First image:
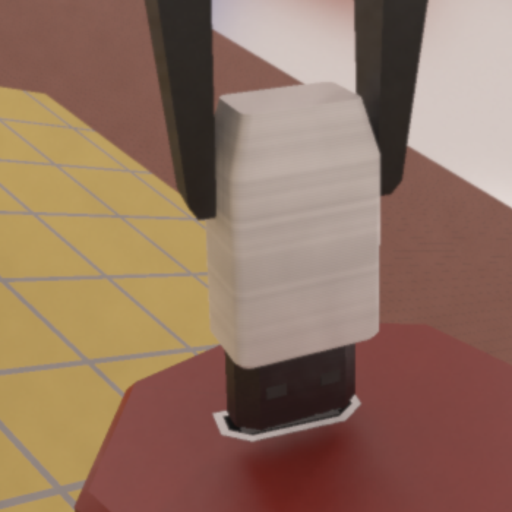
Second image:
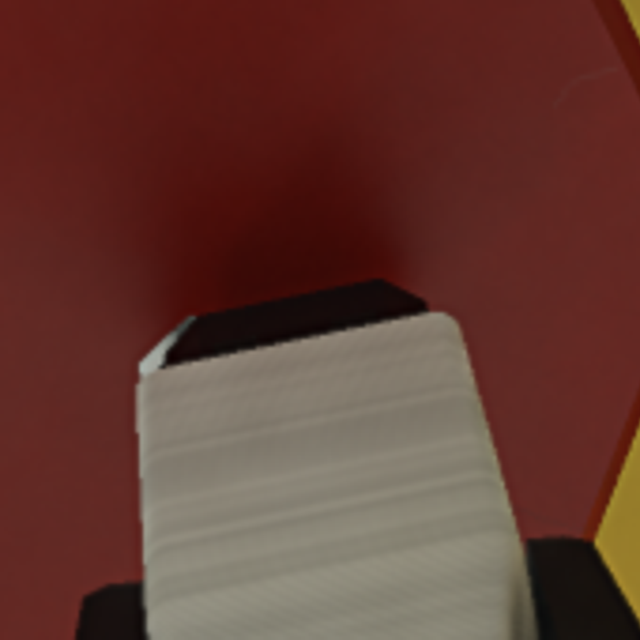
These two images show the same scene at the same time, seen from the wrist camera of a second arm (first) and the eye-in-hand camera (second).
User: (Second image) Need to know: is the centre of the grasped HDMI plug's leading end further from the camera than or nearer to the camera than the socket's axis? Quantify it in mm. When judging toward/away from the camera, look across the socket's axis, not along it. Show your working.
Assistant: The second image: tip at (296, 332), socket at (290, 362)
The first image: tip at (295, 409), socket at (290, 414)
Let g be the gap along the axis, d the offset away from the second image's camera, and s the offset to the right in the second image
s ≈ 0.6 mm
In the second image it looks -1.4 mm out along the axis: 0.48 g + 0.88 d = -1.4
In the first image it looks 0.5 mm out along the axis: 0.84 g + 0.5 d - 0.21 s = 0.5
Solving: g = 2.5 mm, d = -3.0 mm
Answer: 3.0 mm nearer
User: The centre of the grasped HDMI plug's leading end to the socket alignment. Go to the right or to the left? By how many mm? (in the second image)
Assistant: 0.6 mm left
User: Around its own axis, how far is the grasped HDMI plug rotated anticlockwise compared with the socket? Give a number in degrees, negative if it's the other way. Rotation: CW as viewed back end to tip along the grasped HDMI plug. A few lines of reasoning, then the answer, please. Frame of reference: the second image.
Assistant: Across its tip, its midline runs from (164, 360) to (426, 305)
Matched to the socket, that would run from (162, 346) to (428, 319)
So it's rolled about 7° anticlockwise
Answer: 7
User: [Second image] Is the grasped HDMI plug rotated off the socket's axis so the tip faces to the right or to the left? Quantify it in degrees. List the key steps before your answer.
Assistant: Tip at (296, 332)
20 mm back along its center line: (330, 547)
If it were straight, that would be at (341, 545)
The difference has a component of 10.5 px to the left
At about 22.15 px/mm, that's 10.5 / 22.15 = 0.5 mm
Its back end leans asin(0.5 / 20) = 1° that way, so its tip points to the right
Answer: 1° right
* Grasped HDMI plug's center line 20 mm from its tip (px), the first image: (292, 237)
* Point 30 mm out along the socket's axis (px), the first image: (278, 160)
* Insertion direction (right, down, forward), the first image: [0.03, 0.96, 0.28]
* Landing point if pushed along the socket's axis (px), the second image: (291, 310)
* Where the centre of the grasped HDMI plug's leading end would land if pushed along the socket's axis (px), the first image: (296, 429)
